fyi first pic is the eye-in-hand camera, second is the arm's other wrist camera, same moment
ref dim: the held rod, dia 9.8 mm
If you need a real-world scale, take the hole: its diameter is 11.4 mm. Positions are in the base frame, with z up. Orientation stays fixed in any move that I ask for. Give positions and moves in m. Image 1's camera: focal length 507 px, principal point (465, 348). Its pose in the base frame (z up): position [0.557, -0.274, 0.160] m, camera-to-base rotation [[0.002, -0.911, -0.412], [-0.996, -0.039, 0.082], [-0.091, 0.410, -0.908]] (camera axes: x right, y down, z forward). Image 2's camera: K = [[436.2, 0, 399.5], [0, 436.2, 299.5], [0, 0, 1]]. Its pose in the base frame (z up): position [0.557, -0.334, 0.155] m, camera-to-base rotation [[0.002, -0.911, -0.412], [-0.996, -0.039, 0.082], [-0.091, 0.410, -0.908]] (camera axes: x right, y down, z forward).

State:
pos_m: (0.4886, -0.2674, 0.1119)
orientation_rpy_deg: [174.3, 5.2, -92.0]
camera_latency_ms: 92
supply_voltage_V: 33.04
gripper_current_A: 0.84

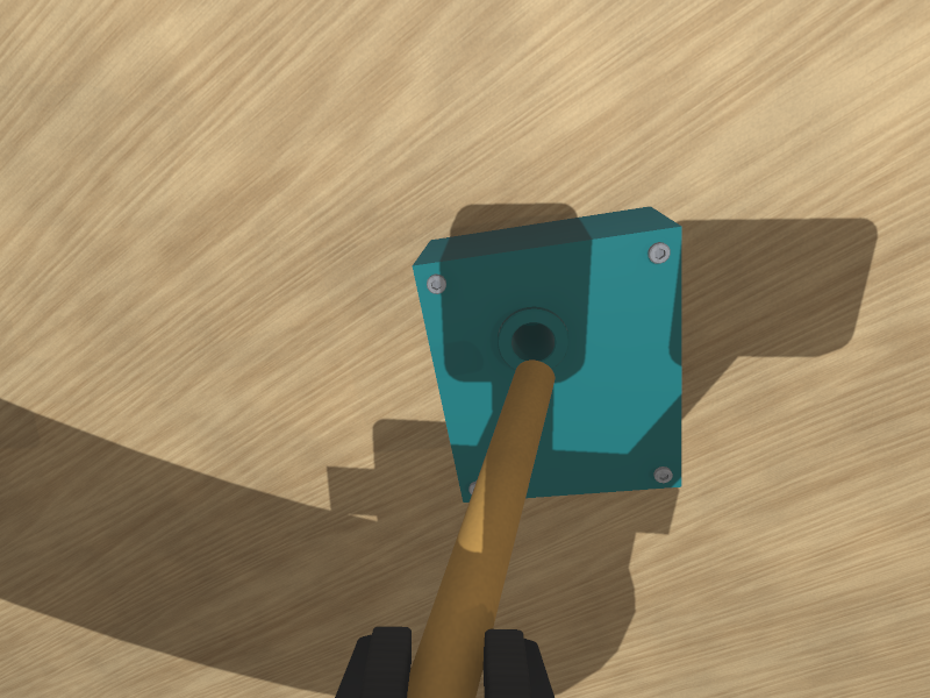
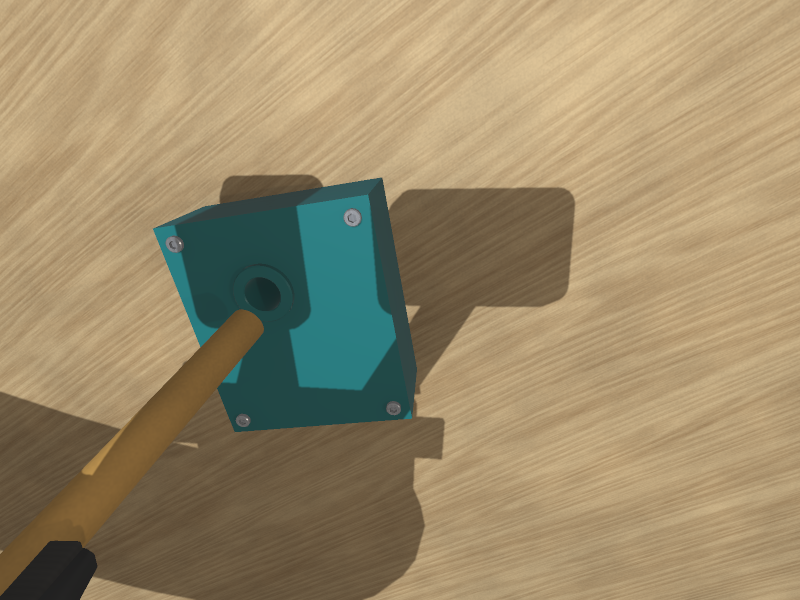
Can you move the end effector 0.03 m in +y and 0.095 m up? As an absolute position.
(0.4886, -0.2374, 0.2069)

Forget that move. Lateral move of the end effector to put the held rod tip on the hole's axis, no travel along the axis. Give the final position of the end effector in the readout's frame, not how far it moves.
(0.4920, -0.2671, 0.1119)
